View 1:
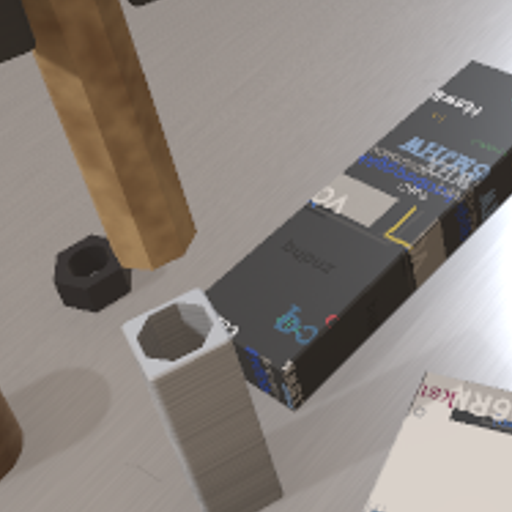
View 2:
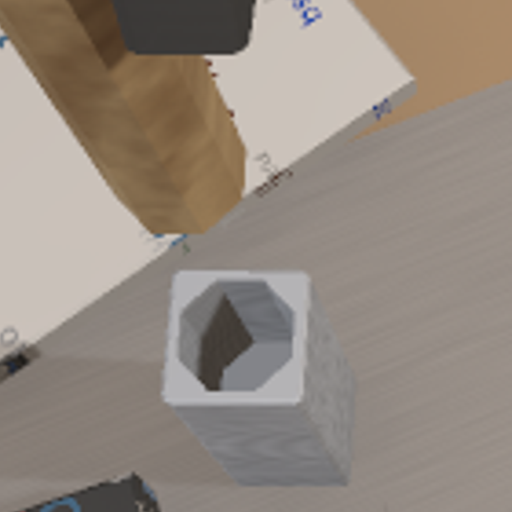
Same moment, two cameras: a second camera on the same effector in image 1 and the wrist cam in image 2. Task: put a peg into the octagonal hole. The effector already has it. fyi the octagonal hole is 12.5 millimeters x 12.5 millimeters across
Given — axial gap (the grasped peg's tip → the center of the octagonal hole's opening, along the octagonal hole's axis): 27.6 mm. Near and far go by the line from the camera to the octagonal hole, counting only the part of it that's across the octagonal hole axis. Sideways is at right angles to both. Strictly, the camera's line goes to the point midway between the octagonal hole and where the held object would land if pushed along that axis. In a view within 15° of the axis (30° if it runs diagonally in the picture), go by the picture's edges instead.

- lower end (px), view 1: (154, 239)
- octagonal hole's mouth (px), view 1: (175, 330)
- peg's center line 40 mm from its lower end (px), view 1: (72, 18)
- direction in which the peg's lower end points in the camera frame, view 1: [0.15, 0.78, 0.60]
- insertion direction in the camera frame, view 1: [0.15, 0.78, 0.60]
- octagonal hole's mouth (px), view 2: (235, 334)
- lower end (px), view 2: (182, 174)
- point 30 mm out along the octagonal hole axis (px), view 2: (181, 248)
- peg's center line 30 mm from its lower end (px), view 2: (109, 46)
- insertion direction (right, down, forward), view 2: [0.00, 0.34, 0.94]
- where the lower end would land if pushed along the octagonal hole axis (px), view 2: (231, 261)
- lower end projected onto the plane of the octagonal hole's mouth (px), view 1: (198, 359)
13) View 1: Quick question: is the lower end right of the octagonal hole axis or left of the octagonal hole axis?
right
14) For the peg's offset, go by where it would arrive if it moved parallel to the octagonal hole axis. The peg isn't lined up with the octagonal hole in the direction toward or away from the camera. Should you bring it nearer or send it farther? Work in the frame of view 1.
Farther
